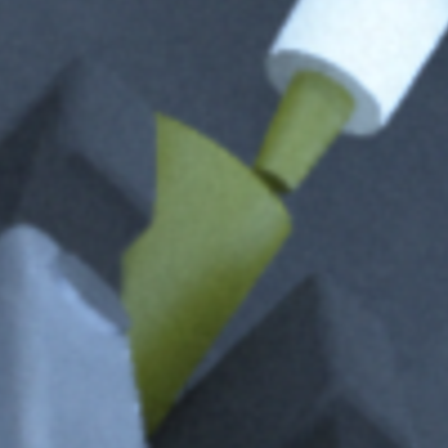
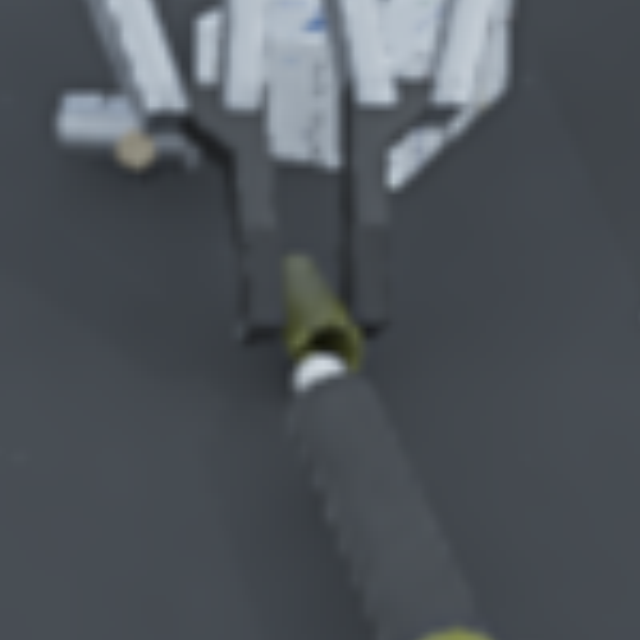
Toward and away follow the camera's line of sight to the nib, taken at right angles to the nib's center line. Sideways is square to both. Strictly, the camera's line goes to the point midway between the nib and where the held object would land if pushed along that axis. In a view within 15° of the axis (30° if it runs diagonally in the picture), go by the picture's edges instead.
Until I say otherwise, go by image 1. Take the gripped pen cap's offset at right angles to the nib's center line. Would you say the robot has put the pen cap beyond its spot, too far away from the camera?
No

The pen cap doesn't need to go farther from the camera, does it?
Yes, it does.

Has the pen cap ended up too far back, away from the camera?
No

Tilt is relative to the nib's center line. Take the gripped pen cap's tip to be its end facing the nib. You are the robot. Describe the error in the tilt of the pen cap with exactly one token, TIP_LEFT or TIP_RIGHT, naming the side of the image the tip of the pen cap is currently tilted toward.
TIP_RIGHT

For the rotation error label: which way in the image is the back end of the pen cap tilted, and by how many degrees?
Left, 3°

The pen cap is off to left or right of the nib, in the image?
Left

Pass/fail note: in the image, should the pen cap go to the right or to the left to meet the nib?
To the right

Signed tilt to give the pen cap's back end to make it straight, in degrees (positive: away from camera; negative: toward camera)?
-8°

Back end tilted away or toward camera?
away

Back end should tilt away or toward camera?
toward
